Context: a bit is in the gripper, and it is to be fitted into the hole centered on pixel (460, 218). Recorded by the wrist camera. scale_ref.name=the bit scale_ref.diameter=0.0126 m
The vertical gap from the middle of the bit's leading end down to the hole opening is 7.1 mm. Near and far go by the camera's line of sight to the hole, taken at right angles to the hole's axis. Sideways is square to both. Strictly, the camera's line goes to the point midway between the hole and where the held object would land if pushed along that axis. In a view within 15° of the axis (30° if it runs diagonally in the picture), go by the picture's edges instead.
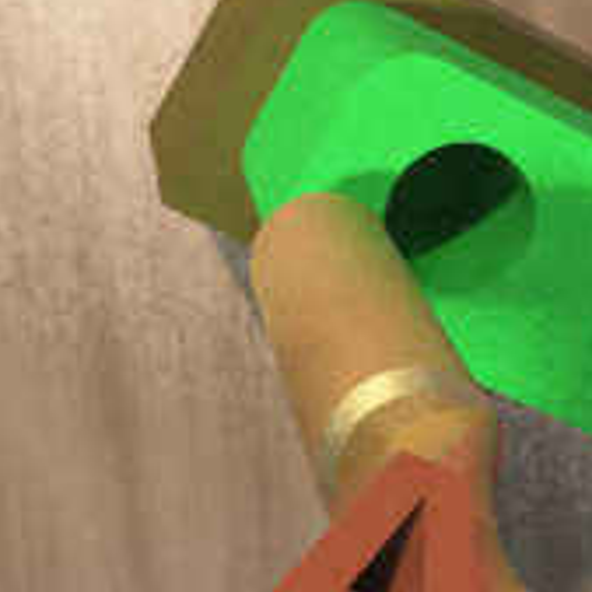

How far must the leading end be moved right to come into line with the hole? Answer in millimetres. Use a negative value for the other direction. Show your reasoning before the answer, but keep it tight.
Leading end at (318, 256), hole at (460, 218)
Gap along the axis ≈ 7.1 mm
Pushed straight in, it lands at (307, 231)
Its miss has a component of 138.1 px left
Scale that way ≈ 10.71 px/mm
Offset = 138.1 / 10.71 = 12.9 mm
So: +12.9
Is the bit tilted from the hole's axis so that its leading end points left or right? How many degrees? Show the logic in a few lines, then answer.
Leading end at (318, 256)
30 mm back along its center line: (379, 393)
If it were straight, that would be at (379, 393)
The difference has a component of 0.0 px left
At about 14.22 px/mm, that's 0.0 / 14.22 = 0.0 mm
Its tail end leans asin(0.0 / 30) = 0° that way
So: 0 degrees
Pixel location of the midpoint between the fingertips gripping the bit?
(496, 585)
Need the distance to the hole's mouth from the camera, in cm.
16.1 cm
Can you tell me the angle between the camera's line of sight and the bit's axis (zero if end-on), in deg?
21 degrees
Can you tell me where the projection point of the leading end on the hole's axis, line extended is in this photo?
(478, 241)
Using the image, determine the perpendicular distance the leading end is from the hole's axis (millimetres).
14.7 mm
